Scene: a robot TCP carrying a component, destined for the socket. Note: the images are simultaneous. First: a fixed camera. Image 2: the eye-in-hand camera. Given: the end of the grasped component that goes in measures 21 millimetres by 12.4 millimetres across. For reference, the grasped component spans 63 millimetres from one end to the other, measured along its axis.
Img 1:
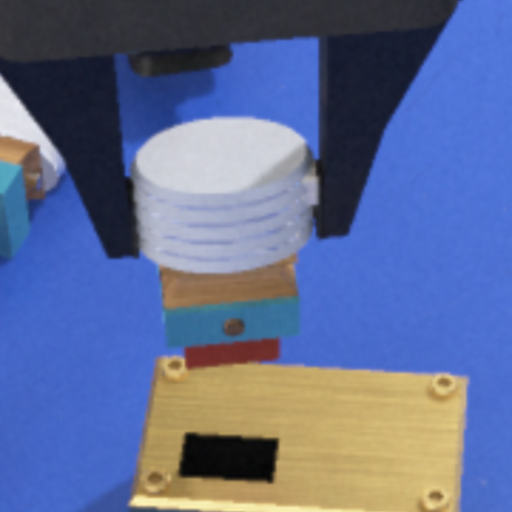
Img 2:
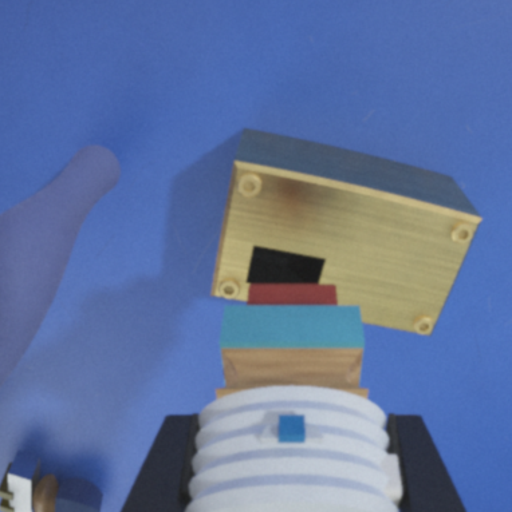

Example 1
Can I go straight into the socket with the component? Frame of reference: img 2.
No. Swing the component's tail end 5.1° to the near side, pivoting on its tip. Twist it 12.6° clockwise, as seen from its tail end. Shift the component 2.0 mm left and 7.9 mm to the far side. Then guide it straight in.
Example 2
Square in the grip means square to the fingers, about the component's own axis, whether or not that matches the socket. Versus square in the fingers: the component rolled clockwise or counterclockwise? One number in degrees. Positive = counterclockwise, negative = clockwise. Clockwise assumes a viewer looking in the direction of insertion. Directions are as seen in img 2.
0.0
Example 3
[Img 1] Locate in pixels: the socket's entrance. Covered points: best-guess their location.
(228, 457)
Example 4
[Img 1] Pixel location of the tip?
(230, 343)
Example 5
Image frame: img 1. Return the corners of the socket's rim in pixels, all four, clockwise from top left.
(184, 432), (279, 438), (273, 483), (177, 476)
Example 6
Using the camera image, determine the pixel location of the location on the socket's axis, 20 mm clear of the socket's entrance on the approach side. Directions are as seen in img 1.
(226, 400)
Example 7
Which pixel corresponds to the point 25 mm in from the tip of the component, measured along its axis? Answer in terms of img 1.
(226, 273)
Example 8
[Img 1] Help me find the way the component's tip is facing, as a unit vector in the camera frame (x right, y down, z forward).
[-0.04, 0.60, 0.80]
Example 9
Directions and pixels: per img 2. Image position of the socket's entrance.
(285, 270)
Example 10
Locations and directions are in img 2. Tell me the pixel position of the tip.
(292, 302)
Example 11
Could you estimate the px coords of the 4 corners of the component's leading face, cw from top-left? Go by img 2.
(251, 283), (333, 283), (331, 320), (253, 320)
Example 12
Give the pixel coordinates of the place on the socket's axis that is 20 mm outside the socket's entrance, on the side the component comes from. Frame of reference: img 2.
(284, 307)
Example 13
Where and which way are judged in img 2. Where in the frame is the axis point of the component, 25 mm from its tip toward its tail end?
(292, 374)
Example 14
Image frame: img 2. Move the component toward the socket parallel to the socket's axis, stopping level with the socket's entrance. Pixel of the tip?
(291, 247)
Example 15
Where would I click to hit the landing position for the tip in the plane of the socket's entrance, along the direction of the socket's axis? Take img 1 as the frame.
(233, 430)
